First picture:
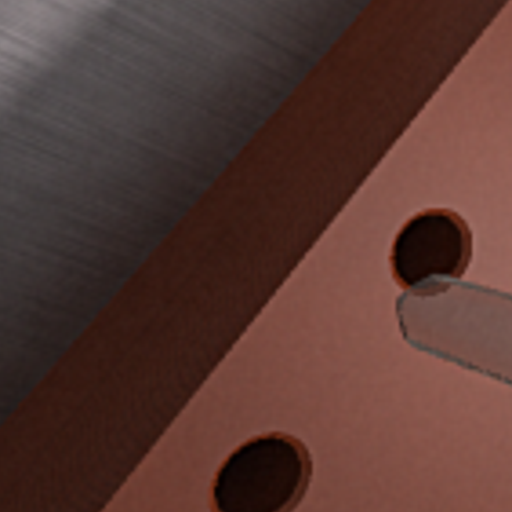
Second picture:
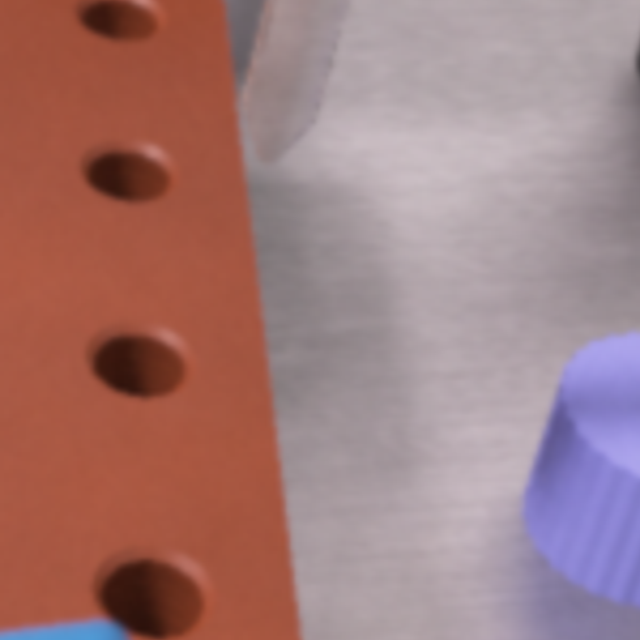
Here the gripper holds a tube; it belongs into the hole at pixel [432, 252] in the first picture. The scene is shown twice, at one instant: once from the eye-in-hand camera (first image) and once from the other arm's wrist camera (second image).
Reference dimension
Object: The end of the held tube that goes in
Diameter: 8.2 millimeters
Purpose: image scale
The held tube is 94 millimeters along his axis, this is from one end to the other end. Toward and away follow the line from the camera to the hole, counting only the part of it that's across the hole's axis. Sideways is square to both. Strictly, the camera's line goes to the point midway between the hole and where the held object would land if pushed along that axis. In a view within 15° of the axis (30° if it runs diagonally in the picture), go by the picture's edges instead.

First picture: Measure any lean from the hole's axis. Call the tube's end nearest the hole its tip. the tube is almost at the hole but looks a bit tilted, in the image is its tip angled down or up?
its tip is angled down.
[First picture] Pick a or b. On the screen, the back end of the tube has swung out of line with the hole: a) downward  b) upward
b
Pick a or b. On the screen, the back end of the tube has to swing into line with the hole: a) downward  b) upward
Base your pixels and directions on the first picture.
a
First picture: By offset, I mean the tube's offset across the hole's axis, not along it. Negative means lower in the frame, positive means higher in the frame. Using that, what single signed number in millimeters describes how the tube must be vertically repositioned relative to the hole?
+6.8 mm
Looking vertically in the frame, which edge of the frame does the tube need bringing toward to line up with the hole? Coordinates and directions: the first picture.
The top edge
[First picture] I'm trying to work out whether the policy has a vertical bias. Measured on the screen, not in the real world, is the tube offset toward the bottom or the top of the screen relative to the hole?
Bottom
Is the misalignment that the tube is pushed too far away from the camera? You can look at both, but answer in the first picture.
No
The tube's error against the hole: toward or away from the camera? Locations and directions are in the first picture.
Toward
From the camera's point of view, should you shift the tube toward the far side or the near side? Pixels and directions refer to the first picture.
The far side
